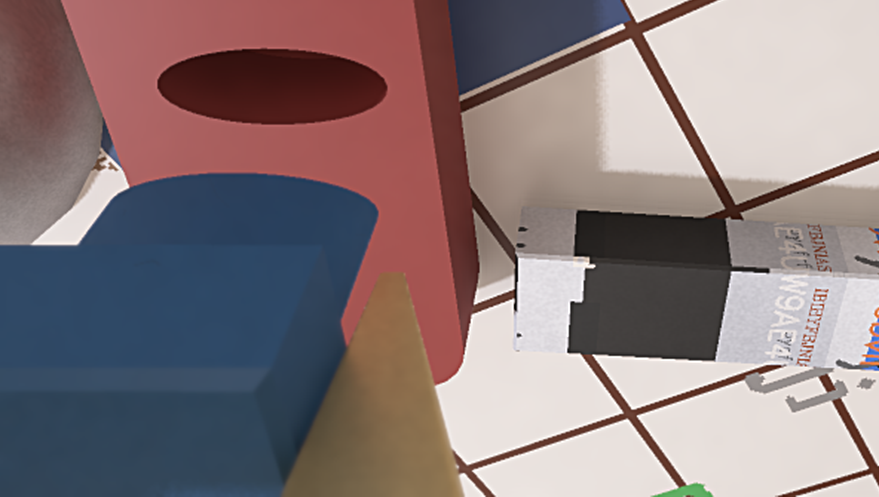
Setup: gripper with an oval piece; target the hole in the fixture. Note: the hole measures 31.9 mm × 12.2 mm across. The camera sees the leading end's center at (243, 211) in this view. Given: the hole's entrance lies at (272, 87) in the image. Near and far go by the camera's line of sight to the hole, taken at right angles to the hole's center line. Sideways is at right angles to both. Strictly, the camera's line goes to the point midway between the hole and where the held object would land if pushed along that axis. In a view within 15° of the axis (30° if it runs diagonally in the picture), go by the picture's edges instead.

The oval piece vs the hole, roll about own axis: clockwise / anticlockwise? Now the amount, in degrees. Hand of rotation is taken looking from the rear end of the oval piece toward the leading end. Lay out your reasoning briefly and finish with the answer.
Across its leading end, its midline runs from (112, 211) to (374, 211)
Matched to the hole, that would run from (112, 211) to (374, 211)
So it's rolled about 0°
=> 0°
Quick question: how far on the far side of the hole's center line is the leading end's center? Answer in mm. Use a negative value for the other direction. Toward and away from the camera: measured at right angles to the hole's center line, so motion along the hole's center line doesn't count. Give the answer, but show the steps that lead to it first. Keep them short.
Leading end at (243, 211), hole at (272, 87)
Gap along the axis ≈ 29.9 mm
Pushed straight in, it lands at (314, 77)
Its miss has a component of 28.2 px nearer to the camera
Scale that way ≈ 5.96 px/mm
Offset = 28.2 / 5.96 = 4.7 mm
=> -4.7
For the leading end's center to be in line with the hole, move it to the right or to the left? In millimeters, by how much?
4.1 mm left
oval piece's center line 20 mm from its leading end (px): (172, 341)
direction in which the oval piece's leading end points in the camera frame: [0.01, -0.56, 0.83]
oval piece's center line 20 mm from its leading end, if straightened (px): (174, 341)
